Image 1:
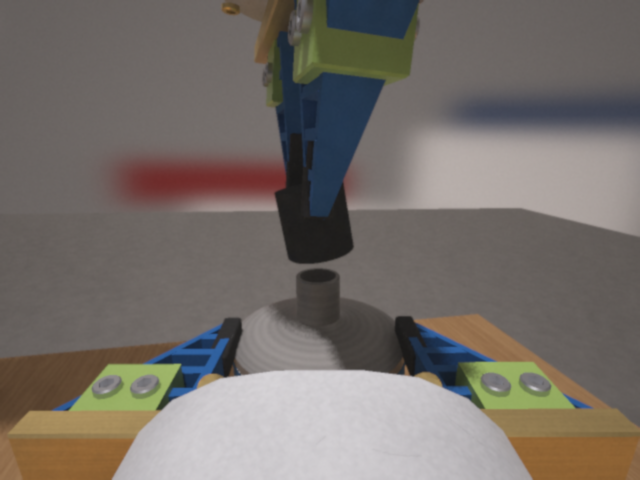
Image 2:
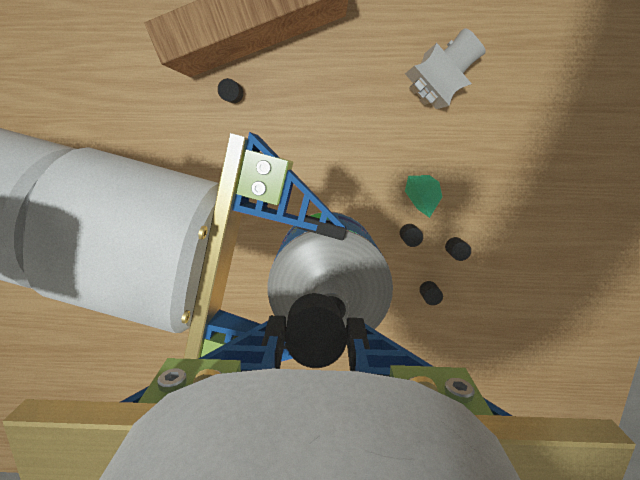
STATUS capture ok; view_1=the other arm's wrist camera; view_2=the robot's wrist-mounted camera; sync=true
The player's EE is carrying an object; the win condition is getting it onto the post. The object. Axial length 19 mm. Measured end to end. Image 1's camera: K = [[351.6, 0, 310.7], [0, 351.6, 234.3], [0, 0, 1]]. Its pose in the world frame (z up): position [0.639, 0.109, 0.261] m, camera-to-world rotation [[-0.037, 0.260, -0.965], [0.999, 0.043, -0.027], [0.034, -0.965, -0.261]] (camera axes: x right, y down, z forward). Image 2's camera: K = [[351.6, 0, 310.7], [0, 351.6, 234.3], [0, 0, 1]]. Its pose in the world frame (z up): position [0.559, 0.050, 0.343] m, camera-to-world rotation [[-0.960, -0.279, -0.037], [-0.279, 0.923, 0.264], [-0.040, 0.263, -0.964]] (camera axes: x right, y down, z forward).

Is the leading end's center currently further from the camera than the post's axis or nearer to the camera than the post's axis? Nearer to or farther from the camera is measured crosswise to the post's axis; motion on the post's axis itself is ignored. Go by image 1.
nearer
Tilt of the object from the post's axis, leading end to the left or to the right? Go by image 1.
right
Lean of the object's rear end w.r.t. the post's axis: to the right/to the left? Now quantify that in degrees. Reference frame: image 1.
10° left
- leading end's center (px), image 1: (320, 252)
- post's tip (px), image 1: (317, 275)
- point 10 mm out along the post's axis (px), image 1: (317, 244)
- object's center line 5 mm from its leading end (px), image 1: (317, 235)
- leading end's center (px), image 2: (314, 319)
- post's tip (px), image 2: (331, 309)
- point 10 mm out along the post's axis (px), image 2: (332, 321)
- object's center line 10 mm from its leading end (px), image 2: (315, 328)
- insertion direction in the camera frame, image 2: [0.03, -0.22, 0.98]
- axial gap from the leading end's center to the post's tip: 9.5 mm
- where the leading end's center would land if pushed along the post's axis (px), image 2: (314, 307)
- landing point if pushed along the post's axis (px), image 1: (321, 283)
